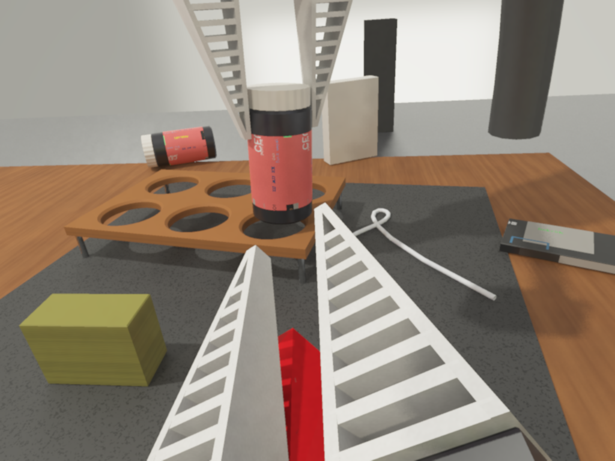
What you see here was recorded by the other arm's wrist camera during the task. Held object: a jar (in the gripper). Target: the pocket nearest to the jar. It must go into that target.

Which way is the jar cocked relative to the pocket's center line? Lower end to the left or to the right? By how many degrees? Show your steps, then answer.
Lower end at (282,212)
50 mm back along its center line: (280,148)
If it were straight, that would be at (276,149)
The difference has a component of 3.8 px to the right
At about 1.42 px/mm, that's 3.8 / 1.42 = 2.7 mm
Its top leans asin(2.7 / 50) = 3° that way, so its lower end points to the left
Answer: left, 3°
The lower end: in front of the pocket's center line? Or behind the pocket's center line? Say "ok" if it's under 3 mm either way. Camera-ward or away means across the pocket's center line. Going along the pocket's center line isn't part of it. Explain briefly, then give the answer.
Lower end at (282,212), pocket at (273,222)
Gap along the axis ≈ 8.1 mm
Pushed straight in, it lands at (283,222)
Its miss has a component of 0.9 px toward the viewer
Scale that way ≈ 0.57 px/mm
Offset = 0.9 / 0.57 = 1.6 mm
Answer: ok
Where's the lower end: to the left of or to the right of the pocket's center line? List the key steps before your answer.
Lower end at (282,212), pocket at (273,222)
Gap along the axis ≈ 8.1 mm
Pushed straight in, it lands at (283,222)
Its miss has a component of 10.1 px to the right
Scale that way ≈ 1.3 px/mm
Offset = 10.1 / 1.3 = 7.8 mm
Answer: right
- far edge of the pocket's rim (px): (272,209)
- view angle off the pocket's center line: 64°
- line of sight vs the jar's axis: 66°
